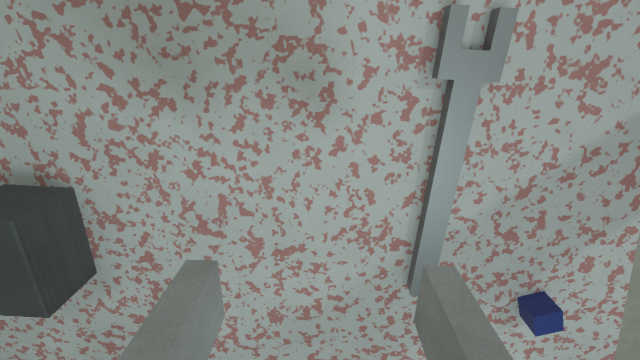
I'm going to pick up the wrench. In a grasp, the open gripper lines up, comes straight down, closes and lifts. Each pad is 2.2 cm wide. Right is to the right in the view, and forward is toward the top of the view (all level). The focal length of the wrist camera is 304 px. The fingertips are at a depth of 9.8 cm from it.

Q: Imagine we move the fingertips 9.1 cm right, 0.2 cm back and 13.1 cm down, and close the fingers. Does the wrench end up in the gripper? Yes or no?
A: Yes

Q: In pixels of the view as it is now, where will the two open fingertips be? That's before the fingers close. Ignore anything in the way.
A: [405, 163] and [493, 165]
